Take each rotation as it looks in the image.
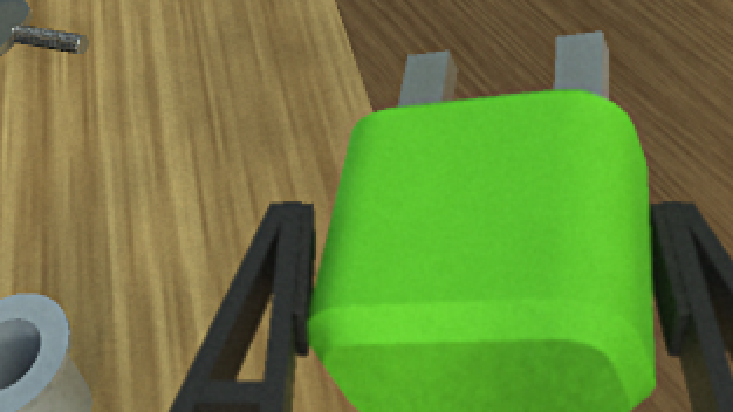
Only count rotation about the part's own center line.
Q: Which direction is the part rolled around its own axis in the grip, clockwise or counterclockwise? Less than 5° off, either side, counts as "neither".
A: counterclockwise
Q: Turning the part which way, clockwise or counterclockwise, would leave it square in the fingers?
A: clockwise
